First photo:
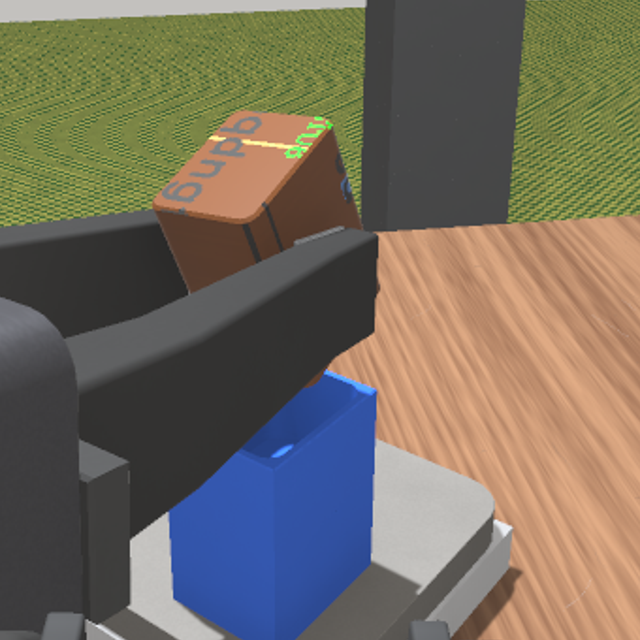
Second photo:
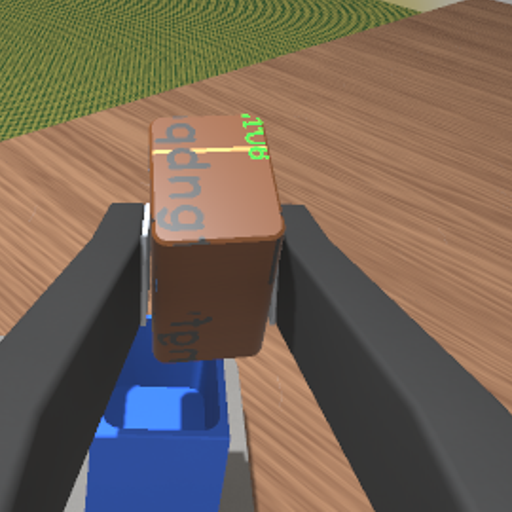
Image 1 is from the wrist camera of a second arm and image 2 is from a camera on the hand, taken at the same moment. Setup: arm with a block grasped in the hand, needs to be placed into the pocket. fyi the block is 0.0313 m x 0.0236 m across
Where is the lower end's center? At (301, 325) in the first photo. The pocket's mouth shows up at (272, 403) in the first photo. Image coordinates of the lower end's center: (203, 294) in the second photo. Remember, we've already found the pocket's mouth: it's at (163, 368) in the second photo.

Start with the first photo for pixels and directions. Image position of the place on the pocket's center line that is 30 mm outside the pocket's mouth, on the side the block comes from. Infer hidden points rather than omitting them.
(271, 279)

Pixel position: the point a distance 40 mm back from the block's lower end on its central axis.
(245, 171)

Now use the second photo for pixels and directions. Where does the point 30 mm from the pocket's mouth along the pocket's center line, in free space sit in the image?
(175, 263)

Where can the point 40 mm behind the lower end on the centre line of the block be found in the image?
(212, 180)

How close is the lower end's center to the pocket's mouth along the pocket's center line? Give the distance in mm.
21.3 mm

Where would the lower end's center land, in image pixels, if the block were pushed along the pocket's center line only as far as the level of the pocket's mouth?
(193, 367)

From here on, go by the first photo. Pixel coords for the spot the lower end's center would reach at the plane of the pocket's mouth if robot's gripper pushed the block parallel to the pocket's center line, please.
(301, 413)

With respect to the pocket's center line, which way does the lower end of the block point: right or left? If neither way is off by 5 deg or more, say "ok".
Right

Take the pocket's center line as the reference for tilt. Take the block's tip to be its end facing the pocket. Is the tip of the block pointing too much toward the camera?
No

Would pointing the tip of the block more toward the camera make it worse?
No

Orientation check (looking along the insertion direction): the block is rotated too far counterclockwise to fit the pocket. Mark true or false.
True

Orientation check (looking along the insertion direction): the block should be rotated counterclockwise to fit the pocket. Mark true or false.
False

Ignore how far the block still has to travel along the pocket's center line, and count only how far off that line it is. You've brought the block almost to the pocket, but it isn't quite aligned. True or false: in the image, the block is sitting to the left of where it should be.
False

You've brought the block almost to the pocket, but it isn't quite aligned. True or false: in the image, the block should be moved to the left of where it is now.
True

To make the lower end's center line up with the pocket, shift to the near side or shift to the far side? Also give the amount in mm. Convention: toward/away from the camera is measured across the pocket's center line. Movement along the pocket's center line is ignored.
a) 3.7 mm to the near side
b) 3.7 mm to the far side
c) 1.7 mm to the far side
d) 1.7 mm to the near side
b

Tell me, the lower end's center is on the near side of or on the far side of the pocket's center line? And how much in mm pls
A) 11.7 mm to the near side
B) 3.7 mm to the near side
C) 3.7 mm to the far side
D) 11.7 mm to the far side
B

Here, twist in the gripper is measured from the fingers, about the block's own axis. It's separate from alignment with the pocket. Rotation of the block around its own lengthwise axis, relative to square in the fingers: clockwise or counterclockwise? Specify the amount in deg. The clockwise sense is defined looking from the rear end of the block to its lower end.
Counterclockwise, 4 deg

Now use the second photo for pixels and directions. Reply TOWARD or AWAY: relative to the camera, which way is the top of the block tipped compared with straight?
TOWARD
